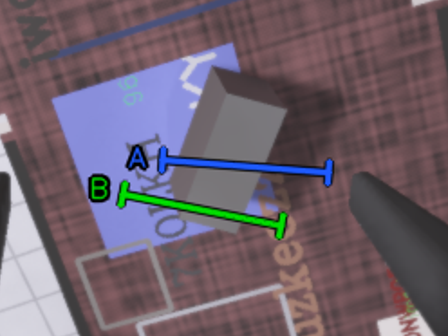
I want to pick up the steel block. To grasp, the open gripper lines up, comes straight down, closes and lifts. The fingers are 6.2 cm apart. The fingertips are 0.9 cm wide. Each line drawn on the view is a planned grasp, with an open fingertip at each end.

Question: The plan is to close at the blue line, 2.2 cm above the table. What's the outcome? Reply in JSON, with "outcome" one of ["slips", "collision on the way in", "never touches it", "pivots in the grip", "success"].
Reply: {"outcome": "success"}
